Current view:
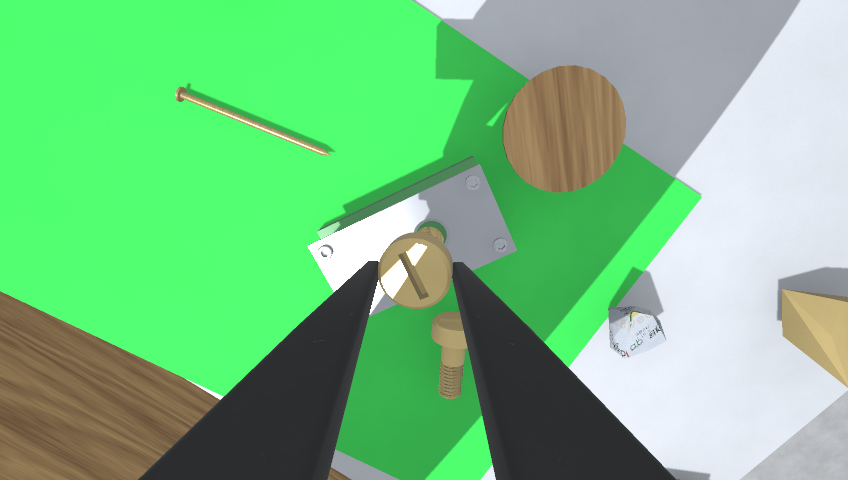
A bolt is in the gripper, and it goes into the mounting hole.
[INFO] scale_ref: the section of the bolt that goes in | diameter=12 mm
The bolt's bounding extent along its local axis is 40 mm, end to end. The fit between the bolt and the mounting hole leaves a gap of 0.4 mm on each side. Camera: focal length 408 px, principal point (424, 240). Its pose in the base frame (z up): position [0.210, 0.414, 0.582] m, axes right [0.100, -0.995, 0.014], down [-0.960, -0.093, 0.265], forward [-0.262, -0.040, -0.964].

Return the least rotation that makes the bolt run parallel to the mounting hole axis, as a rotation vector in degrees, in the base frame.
[8, 1, 0]

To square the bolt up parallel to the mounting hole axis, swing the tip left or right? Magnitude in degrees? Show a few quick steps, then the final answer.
Tip at (429, 240)
30 mm back along its center line: (418, 265)
If it were straight, that would be at (431, 265)
The difference has a component of 13.4 px left
At about 3.09 px/mm, that's 13.4 / 3.09 = 4.3 mm
Its back end leans asin(4.3 / 30) = 8° that way, so its tip points right
Final answer: 8 degrees left

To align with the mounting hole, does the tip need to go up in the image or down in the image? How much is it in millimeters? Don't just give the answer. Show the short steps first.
Tip at (429, 240), mounting hole at (431, 236)
Gap along the axis ≈ 8.0 mm
Pushed straight in, it lands at (428, 235)
Its miss has a component of 0.8 px up in the image
Scale that way ≈ 2.34 px/mm
Offset = 0.8 / 2.34 = 0.3 mm
Final answer: 0.3 mm down

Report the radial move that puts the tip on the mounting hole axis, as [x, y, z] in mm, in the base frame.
[-0.3, -1.1, 0.0]
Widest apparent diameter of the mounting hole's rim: 31 px
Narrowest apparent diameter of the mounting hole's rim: 30 px
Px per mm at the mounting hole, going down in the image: 2.3
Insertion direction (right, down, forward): [-0.01, -0.26, 0.96]
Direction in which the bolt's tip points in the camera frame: [0.13, -0.26, 0.96]
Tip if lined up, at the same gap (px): (432, 241)
